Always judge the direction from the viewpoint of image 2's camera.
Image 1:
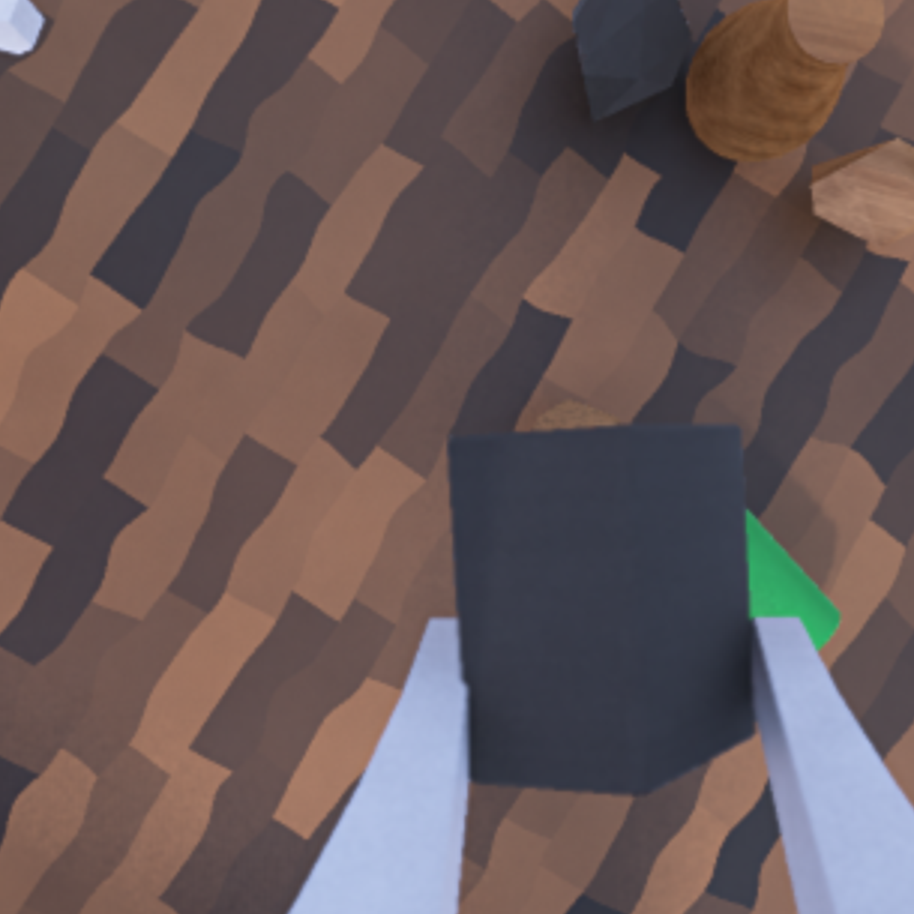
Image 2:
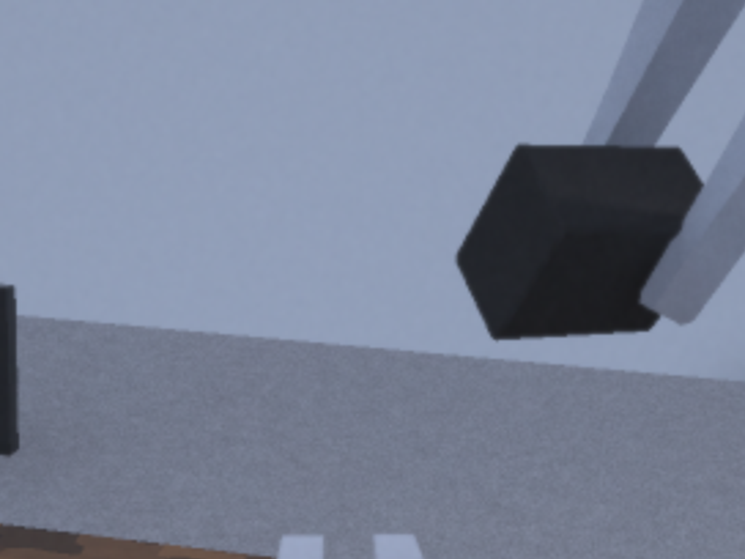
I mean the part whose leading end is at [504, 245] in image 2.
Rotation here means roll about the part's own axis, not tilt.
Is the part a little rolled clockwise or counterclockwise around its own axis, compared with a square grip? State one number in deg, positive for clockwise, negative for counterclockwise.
30

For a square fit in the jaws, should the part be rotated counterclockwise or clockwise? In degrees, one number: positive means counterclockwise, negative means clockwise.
30
